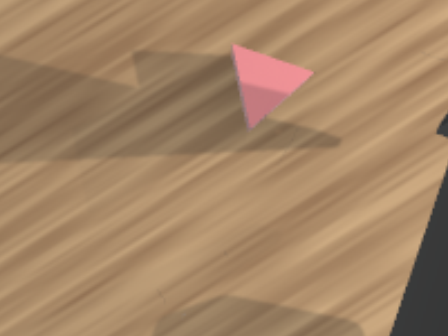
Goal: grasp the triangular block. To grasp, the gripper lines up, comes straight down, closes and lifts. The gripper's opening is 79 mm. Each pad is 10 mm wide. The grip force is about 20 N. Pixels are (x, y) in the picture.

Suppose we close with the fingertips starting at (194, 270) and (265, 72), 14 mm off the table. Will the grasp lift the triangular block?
No
